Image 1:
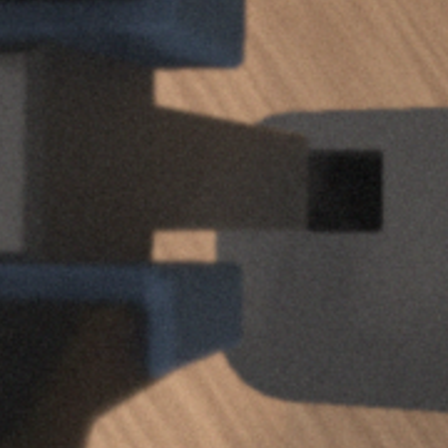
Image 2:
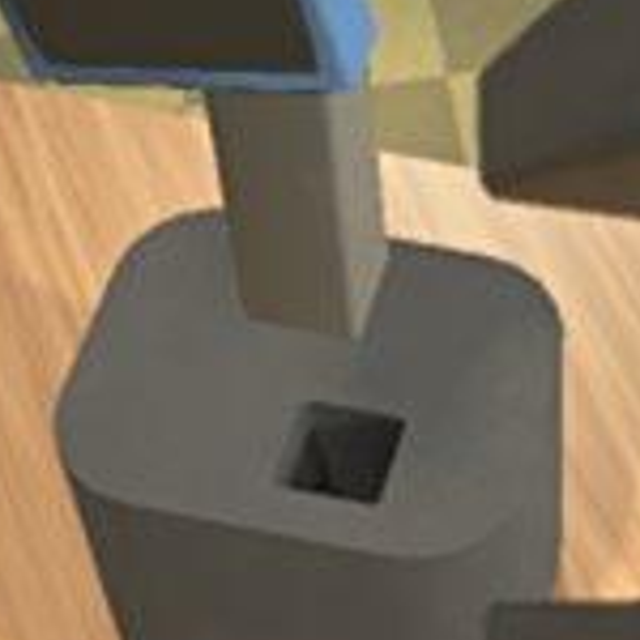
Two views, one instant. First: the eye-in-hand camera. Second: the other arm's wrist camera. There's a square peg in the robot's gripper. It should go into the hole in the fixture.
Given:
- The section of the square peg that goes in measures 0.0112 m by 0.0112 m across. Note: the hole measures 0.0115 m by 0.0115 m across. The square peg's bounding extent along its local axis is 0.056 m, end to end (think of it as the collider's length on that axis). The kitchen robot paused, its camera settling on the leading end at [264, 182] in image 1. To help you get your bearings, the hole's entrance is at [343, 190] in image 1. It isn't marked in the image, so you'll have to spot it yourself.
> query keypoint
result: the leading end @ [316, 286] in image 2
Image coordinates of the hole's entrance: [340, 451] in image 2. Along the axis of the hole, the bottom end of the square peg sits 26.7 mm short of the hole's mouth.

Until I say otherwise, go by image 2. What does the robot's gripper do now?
It's lined up and straight, so slide it straight in.
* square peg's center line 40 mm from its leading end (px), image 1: [69, 165]
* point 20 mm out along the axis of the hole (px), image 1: [286, 185]
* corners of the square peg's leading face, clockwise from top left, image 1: [221, 135], [309, 133], [308, 231], [220, 230]
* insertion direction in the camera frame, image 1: [0.36, 0.02, 0.93]
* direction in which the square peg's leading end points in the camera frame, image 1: [0.36, 0.02, 0.93]
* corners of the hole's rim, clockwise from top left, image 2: [302, 398], [408, 418], [378, 507], [270, 485]
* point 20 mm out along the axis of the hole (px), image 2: [323, 330]
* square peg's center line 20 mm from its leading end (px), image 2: [295, 134]
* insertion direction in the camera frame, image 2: [-0.04, 0.51, 0.86]
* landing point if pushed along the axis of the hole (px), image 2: [340, 452]
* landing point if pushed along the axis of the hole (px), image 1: [343, 190]
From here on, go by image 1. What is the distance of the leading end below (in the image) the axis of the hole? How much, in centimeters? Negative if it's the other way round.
-0.01
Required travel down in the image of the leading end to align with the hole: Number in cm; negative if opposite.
+0.01
